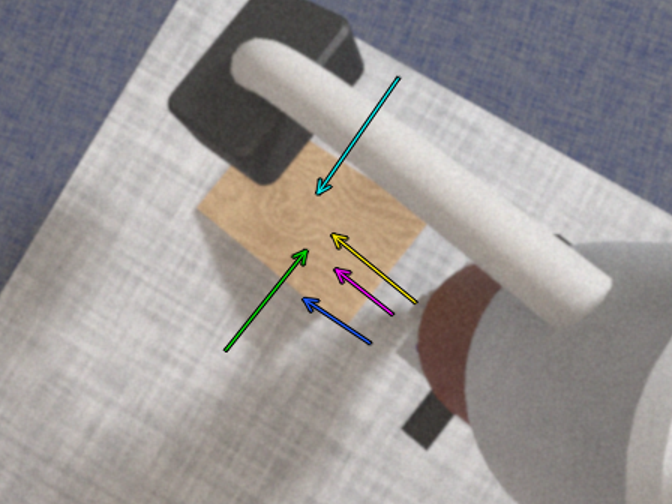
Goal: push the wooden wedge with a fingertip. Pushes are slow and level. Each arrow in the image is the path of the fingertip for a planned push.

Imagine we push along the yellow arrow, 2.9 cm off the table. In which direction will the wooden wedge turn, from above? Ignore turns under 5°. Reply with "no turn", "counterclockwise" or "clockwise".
no turn
